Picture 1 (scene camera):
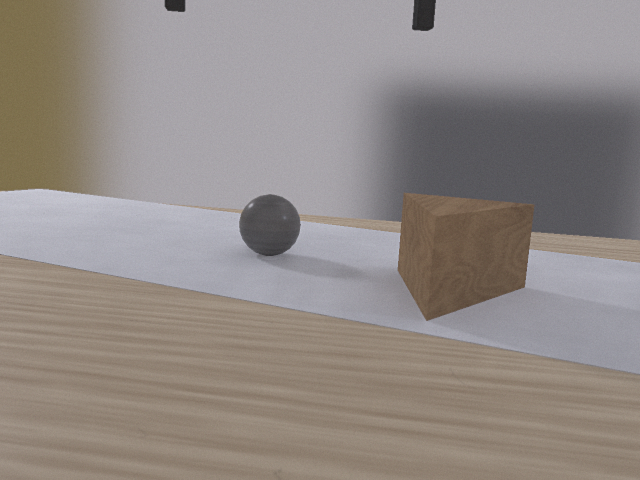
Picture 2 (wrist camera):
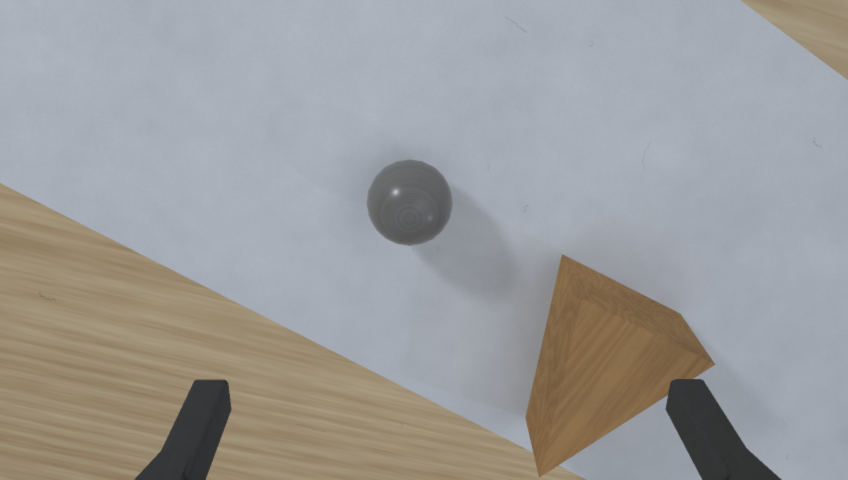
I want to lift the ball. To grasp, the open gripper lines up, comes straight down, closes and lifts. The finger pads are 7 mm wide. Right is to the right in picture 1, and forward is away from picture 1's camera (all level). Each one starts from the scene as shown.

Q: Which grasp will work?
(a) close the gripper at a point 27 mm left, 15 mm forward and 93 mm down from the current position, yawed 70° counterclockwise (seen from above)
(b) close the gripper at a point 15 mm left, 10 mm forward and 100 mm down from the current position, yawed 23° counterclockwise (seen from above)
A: (b)

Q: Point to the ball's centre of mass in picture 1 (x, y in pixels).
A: (270, 225)
